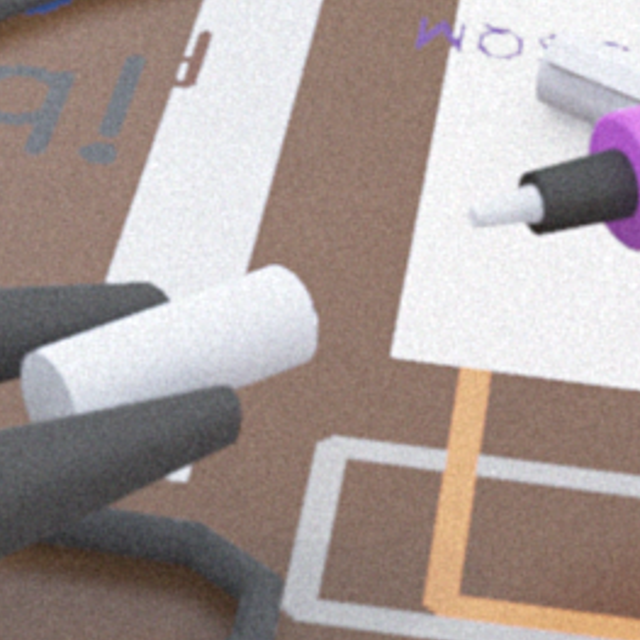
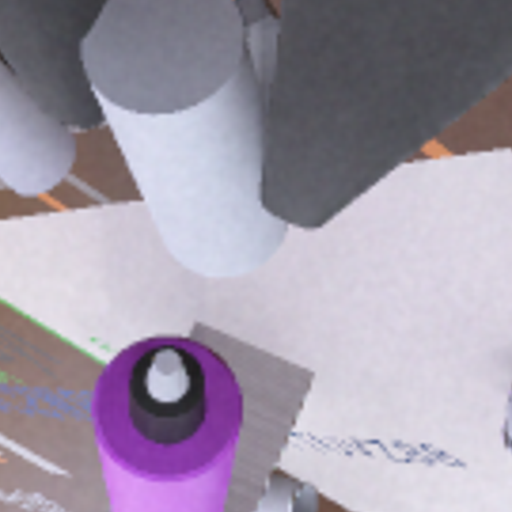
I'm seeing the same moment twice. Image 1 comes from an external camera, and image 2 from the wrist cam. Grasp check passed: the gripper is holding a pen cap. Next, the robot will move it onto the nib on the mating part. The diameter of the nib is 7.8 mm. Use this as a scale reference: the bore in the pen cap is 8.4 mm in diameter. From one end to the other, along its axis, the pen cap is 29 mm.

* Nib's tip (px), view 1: [473, 217]
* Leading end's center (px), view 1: [289, 314]
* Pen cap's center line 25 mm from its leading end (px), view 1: [81, 391]
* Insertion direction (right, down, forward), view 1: [0.88, -0.18, 0.44]
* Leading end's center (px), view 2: [225, 217]
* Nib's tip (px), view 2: [167, 362]
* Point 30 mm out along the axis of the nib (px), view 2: [166, 258]
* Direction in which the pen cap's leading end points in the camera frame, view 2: [0.18, 0.39, 0.90]
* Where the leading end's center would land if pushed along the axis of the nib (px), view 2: [217, 291]
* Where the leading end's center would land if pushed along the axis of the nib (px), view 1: [459, 272]
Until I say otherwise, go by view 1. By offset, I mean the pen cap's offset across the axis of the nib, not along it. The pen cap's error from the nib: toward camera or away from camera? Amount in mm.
Away from camera, 6.1 mm.
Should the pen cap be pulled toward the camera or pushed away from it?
pulled
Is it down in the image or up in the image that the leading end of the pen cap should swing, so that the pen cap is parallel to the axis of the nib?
Down
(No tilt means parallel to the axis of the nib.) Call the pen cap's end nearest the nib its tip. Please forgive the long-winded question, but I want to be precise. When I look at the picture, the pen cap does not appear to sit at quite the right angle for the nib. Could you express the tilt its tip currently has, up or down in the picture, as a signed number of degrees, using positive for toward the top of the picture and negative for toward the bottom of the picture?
+5.7°
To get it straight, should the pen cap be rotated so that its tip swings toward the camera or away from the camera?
Toward the camera
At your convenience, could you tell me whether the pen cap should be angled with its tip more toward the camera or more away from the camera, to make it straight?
Toward
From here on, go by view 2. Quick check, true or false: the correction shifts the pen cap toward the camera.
True
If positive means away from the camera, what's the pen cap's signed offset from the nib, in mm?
+6.9 mm
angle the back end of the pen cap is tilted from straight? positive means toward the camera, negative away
-2.9°
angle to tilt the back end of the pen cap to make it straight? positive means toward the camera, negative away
+2.9°
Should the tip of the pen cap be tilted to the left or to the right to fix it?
The tip should be tilted to the left.
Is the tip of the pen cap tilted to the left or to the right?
The tip is tilted to the right.
